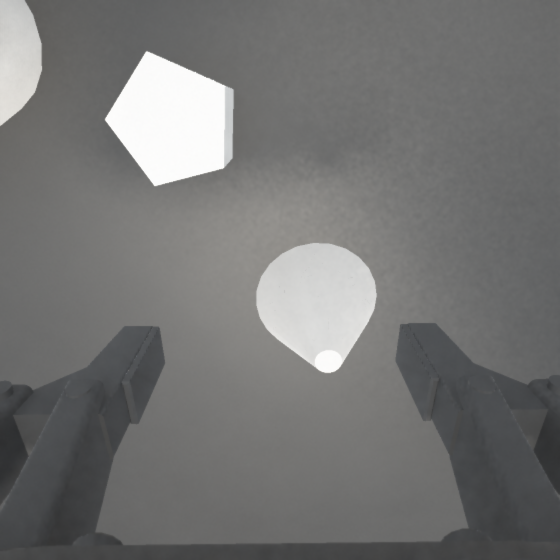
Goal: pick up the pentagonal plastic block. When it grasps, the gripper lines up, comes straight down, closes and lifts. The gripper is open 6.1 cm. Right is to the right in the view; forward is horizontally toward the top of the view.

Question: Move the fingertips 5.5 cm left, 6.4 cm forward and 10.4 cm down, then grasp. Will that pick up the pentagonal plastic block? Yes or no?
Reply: No

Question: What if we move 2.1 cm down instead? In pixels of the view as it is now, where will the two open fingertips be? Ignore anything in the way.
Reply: (181, 305) and (377, 303)

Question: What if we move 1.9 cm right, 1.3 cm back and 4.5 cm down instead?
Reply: (249, 305) and (409, 303)

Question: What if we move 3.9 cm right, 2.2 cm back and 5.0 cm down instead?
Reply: (300, 321) and (451, 319)

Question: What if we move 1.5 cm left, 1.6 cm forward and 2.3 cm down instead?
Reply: (127, 254) and (332, 252)

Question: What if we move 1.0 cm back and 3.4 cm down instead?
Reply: (192, 314) and (366, 312)

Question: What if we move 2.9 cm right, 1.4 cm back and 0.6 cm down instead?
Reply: (274, 375) and (484, 372)

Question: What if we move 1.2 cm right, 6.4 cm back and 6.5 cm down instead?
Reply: (240, 379) and (366, 377)
